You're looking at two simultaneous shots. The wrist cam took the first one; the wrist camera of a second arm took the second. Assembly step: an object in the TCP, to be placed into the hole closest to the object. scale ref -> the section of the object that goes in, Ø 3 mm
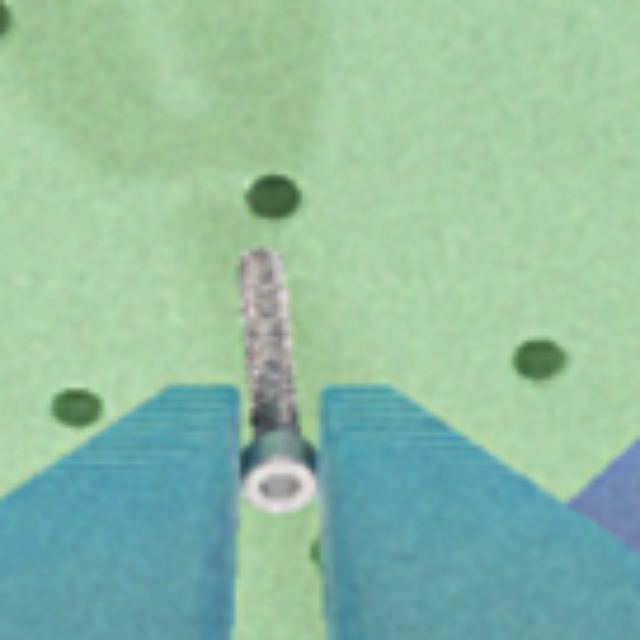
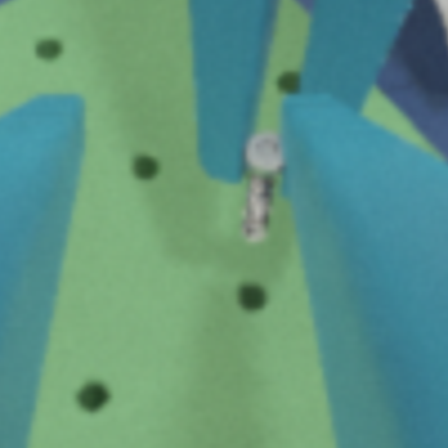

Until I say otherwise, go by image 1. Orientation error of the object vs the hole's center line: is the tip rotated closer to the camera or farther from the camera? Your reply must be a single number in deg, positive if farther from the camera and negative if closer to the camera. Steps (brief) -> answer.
Tip at [260, 263]
10 mm back along its center line: [270, 373]
If it were straight, that would be at [258, 366]
The difference has a component of 7.5 px farther from the camera
At about 12.79 px/mm, that's 7.5 / 12.79 = 0.6 mm
Its back end leans asin(0.6 / 10) = 3° that way, so its tip points closer to the camera
Answer: -3

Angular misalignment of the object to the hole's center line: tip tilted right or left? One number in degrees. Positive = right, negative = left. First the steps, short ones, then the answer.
Tip at [260, 263]
10 mm back along its center line: [270, 373]
If it were straight, that would be at [258, 366]
The difference has a component of 11.5 px right
At about 16.59 px/mm, that's 11.5 / 16.59 = 0.7 mm
Its back end leans asin(0.7 / 10) = 4° that way, so its tip points left
Answer: -4

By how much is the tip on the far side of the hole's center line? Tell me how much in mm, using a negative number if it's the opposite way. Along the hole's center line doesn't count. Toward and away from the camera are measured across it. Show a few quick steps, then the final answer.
Image 1: tip at [260, 263], hole at [273, 201]
Image 2: tip at [254, 230], hole at [252, 295]
Let g be the gap along the axis, d the offset away from image 1's camera, and s the offset to the right in image 1
s ≈ -0.8 mm
In image 1 it looks 3.9 mm out along the axis: 0.6 g + 0.8 d = 3.9
In image 2 it looks 7.6 mm out along the axis: 0.48 g - 0.84 d - 0.23 s = 7.6
Solving: g = 10.4 mm, d = -2.9 mm
Answer: -2.9

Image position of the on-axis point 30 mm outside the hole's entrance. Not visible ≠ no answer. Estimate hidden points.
[271, 512]

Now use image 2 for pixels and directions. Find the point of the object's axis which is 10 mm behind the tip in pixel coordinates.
[260, 190]

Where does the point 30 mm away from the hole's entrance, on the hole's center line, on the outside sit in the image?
[257, 159]

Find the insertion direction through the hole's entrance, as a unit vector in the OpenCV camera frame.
[0.01, 0.56, 0.83]

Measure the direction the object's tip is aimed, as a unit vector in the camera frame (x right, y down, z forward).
[-0.03, 0.50, 0.87]

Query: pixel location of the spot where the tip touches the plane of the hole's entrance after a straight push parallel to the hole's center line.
[252, 273]

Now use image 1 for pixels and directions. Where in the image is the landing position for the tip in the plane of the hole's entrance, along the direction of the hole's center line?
[261, 165]
